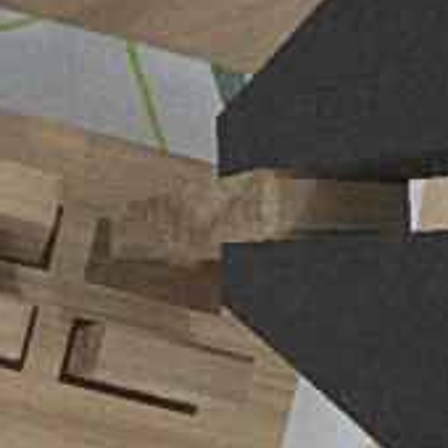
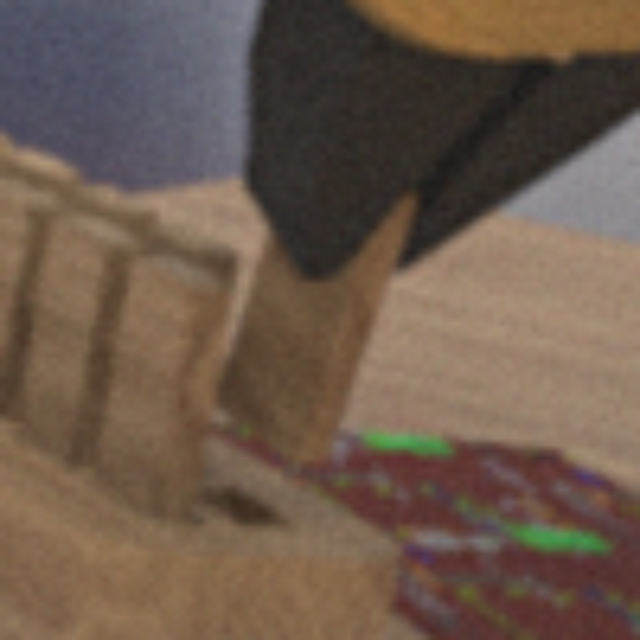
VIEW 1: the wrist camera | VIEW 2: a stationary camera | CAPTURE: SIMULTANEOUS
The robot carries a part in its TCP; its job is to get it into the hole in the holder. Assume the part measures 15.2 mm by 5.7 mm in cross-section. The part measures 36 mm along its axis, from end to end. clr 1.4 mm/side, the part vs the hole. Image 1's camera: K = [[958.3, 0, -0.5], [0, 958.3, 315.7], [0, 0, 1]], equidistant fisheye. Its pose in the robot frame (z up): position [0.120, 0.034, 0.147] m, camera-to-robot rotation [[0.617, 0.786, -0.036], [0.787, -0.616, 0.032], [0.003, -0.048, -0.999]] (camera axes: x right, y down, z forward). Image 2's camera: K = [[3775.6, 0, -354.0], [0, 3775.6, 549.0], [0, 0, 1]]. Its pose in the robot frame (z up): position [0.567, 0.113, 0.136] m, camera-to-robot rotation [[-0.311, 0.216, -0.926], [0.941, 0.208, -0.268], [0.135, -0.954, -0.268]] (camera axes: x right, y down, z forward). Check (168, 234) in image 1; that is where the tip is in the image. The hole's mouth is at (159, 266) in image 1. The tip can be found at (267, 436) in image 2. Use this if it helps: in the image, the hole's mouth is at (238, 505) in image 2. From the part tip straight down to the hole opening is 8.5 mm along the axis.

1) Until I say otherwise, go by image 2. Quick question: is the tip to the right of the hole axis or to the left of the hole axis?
Right

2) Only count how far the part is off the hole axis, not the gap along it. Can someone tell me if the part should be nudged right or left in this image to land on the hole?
It should be nudged left.

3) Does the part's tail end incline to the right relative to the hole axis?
Yes

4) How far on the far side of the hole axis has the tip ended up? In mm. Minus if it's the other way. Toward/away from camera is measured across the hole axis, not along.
+2.3

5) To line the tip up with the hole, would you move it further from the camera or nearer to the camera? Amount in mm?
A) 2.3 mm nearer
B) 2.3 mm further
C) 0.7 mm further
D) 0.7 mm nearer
A

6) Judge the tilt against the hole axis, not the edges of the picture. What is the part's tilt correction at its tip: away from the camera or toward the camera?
The tip needs 12° toward the camera.

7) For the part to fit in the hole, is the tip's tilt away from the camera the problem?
Yes

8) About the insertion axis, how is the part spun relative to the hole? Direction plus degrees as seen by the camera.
CCW 16°
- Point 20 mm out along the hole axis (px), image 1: (191, 247)
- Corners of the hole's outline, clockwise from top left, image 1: (98, 215), (234, 252), (219, 317), (82, 281)
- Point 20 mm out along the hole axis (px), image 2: (267, 344)
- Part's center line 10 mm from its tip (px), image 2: (291, 364)
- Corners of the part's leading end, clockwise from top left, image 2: (219, 410), (243, 407), (315, 463), (290, 466)
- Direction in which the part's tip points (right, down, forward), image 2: [-0.21, 0.85, 0.48]
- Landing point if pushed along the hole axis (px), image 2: (254, 504)
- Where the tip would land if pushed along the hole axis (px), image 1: (156, 242)

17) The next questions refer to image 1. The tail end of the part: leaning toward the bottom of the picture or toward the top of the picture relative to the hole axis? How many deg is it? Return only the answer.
3° down

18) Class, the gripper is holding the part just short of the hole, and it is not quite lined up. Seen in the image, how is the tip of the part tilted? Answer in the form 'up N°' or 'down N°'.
up 3°
